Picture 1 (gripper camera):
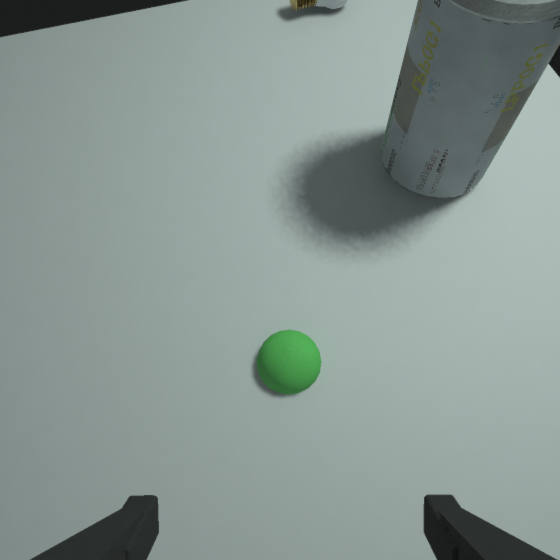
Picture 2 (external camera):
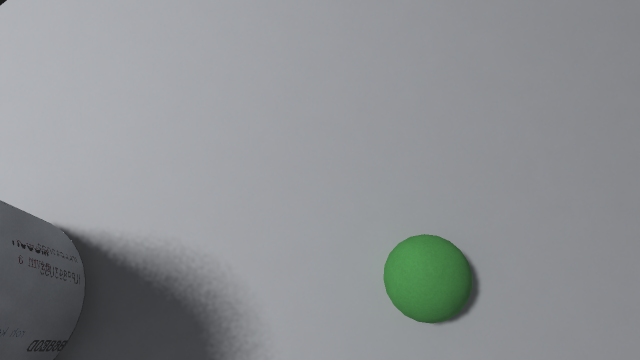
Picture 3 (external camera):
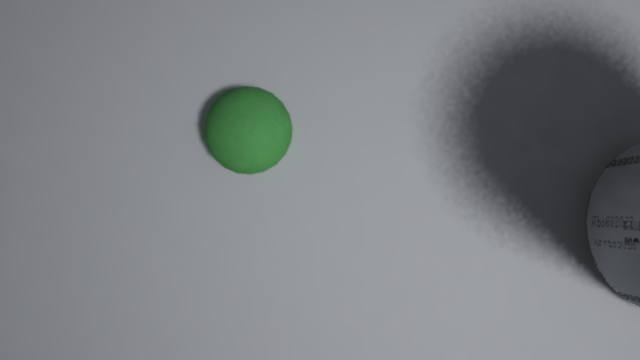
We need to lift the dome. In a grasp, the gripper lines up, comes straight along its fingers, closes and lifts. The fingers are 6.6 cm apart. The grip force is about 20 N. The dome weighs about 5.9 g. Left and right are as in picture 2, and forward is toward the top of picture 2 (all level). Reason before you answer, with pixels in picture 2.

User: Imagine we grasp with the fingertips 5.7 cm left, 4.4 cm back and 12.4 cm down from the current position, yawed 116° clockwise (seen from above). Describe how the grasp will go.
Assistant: Open fingertips: (337, 303) and (486, 268)
Their height above the table: -1.7 cm
Way in: a finger hits the table at (345, 341).
Answer: A finger hits the table on the way in.
